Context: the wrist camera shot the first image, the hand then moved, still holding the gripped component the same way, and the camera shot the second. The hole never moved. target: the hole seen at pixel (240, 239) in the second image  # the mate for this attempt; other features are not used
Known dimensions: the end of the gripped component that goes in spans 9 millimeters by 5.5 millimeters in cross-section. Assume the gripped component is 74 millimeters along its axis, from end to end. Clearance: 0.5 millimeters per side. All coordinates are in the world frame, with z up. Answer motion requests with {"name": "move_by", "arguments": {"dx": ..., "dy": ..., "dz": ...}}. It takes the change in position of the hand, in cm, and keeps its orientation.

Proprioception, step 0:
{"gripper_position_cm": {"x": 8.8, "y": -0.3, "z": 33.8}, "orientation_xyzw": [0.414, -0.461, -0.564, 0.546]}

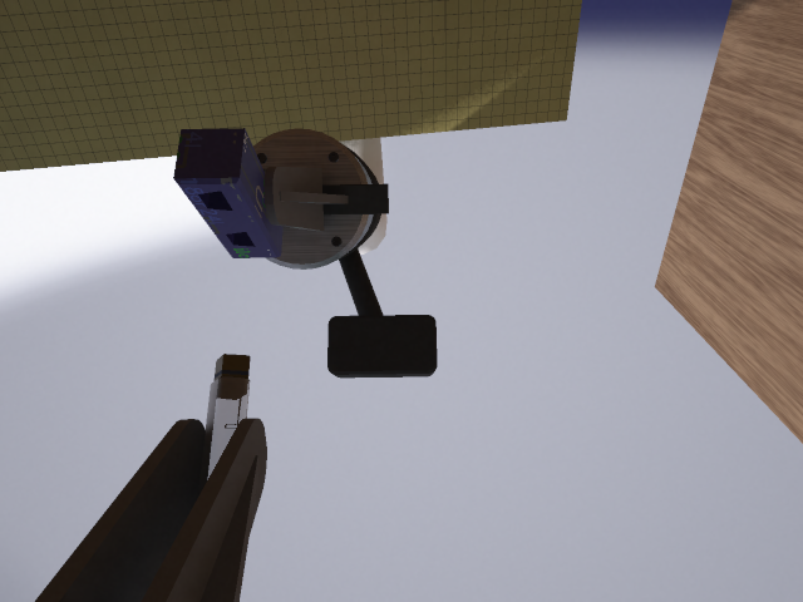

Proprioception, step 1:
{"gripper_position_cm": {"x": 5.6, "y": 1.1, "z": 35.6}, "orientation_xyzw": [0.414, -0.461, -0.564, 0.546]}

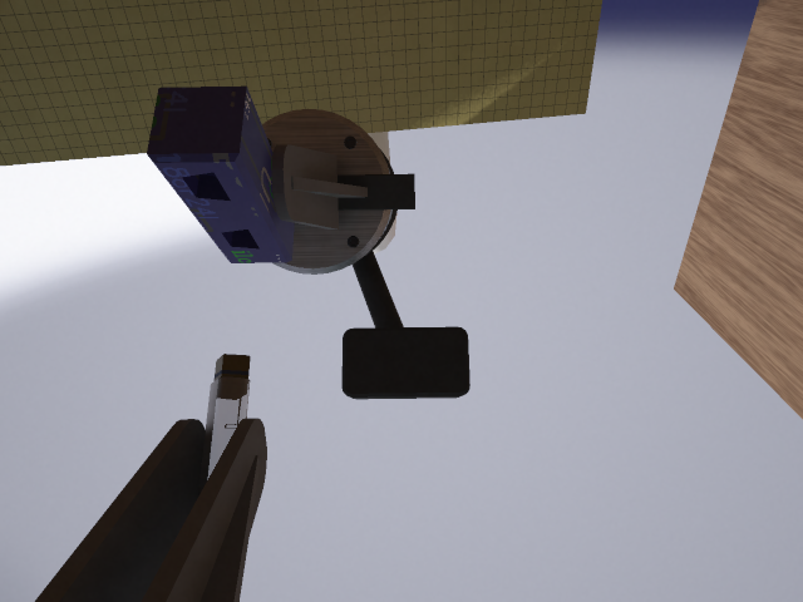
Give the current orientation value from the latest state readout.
[0.414, -0.461, -0.564, 0.546]
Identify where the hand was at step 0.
{"x": 8.8, "y": -0.3, "z": 33.8}
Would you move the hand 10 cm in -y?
{"name": "move_by", "arguments": {"dx": 0.0, "dy": -10.0, "dz": 0.0}}
